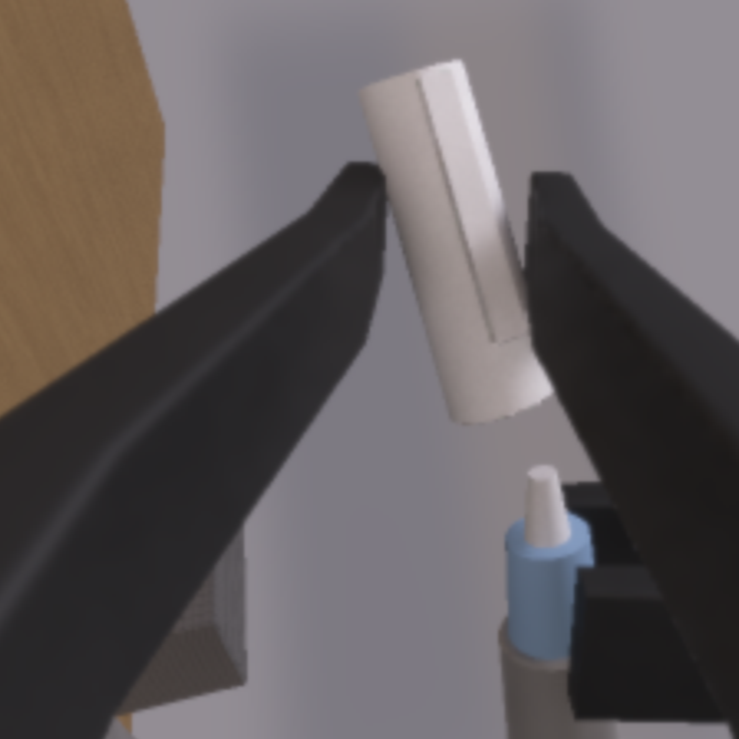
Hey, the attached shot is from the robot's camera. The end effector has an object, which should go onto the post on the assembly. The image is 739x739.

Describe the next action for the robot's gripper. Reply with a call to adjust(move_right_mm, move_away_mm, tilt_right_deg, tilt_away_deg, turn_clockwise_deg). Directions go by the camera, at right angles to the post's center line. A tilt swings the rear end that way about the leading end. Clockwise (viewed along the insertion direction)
adjust(5.2, 2.2, 12, -7, 0)
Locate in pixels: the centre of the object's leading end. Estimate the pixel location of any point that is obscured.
(503, 401)
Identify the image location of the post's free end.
(542, 472)
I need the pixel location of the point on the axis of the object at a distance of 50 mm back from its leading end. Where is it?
(417, 100)
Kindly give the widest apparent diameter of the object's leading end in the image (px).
111 px
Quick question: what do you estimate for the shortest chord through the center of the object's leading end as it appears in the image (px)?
31 px
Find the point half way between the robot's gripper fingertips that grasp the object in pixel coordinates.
(456, 225)
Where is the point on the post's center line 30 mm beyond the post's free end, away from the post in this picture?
(527, 290)
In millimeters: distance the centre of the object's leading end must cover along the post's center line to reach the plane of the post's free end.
13.2 mm
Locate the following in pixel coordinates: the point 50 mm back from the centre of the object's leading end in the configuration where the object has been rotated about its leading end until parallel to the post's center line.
(477, 90)
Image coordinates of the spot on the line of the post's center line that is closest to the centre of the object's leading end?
(535, 393)
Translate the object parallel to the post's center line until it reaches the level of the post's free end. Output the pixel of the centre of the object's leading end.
(510, 482)
